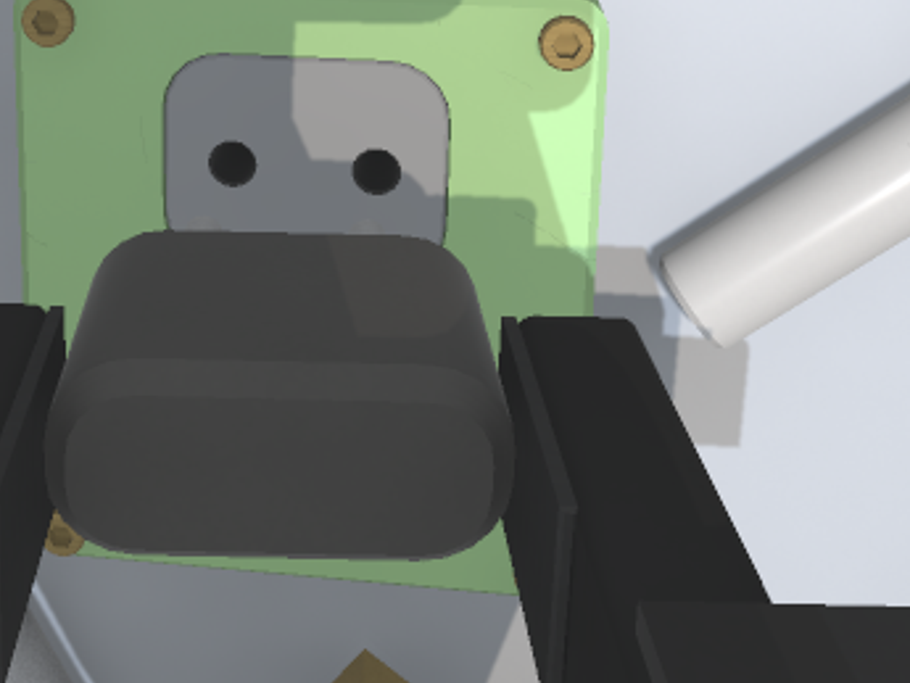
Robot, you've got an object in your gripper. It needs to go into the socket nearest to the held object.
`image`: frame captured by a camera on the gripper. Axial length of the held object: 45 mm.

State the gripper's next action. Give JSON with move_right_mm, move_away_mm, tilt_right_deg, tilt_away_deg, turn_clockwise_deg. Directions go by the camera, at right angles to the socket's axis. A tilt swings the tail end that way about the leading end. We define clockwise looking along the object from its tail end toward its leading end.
{"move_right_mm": -0.1, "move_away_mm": -0.3, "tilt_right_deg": -7, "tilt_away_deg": 1, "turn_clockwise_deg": -1}

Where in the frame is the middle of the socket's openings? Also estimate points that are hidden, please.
[304, 167]

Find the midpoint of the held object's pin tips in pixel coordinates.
[285, 233]

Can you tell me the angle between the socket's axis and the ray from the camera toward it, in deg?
23.1 degrees

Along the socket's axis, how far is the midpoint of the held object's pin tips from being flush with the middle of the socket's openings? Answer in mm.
19 mm

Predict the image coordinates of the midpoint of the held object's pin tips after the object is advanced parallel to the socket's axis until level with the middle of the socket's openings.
[303, 170]

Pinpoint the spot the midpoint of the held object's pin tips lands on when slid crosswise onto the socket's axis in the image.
[285, 230]
